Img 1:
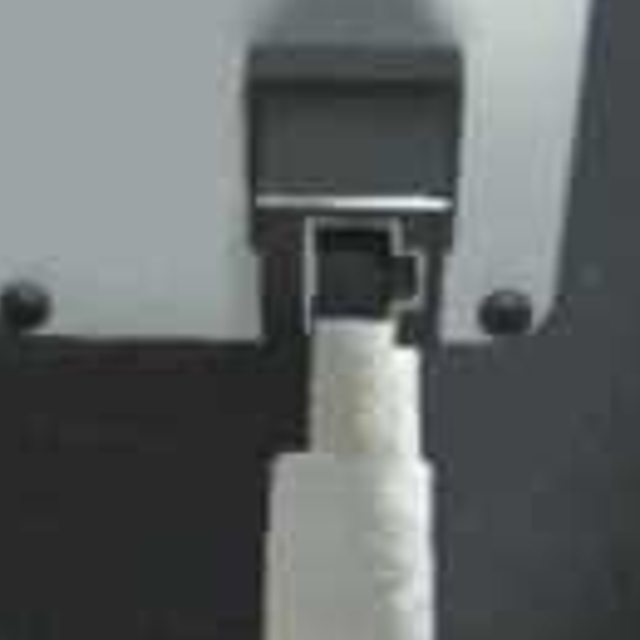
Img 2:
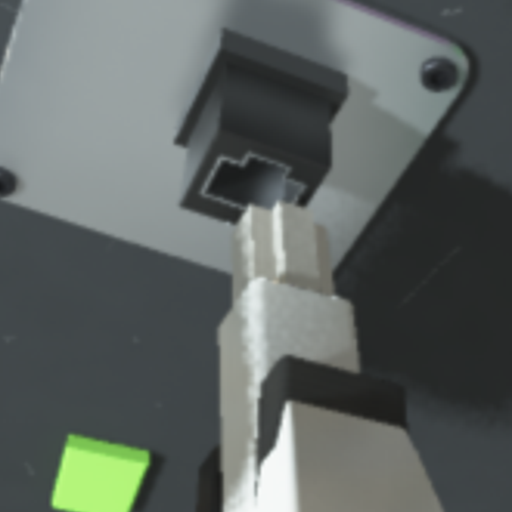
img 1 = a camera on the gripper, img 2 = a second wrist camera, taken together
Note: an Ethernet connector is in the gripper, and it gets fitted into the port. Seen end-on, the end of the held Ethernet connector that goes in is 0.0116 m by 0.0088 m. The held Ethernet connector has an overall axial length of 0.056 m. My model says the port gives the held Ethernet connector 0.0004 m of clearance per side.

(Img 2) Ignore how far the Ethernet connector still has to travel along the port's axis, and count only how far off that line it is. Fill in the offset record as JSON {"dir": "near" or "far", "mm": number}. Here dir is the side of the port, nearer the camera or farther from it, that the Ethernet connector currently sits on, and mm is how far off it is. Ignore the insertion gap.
{"dir": "far", "mm": 1}
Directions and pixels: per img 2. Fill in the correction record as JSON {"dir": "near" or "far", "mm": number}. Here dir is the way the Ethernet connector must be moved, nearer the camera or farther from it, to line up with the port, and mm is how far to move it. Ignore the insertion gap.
{"dir": "near", "mm": 1}
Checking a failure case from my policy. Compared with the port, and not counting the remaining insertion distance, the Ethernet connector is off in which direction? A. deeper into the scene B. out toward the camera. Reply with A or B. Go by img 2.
A
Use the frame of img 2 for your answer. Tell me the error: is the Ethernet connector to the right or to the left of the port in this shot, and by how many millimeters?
To the right, 4 millimeters
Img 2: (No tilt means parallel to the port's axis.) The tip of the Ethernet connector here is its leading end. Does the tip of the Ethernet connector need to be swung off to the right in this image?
Yes.
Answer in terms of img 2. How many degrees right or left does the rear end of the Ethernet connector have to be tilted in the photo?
5° left.
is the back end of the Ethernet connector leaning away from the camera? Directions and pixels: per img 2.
yes
